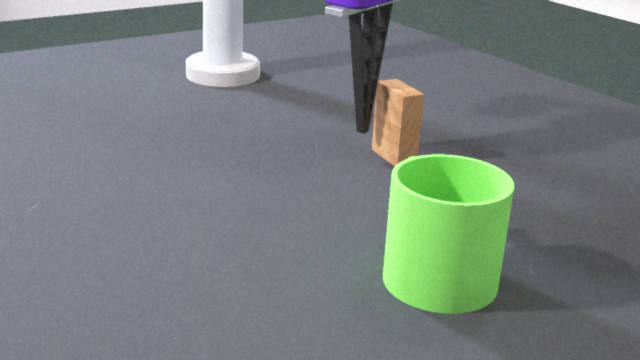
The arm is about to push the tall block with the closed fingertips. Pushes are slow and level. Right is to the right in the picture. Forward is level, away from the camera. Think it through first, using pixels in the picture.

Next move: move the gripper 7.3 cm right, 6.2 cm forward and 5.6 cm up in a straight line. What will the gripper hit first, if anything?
Path of the gripper's tip: (362, 131) to (435, 59)
Height above the table: 2.4 cm to 8.0 cm
After 0.4 cm, a finger hits the tall block at (380, 82).
Answer: The tall block
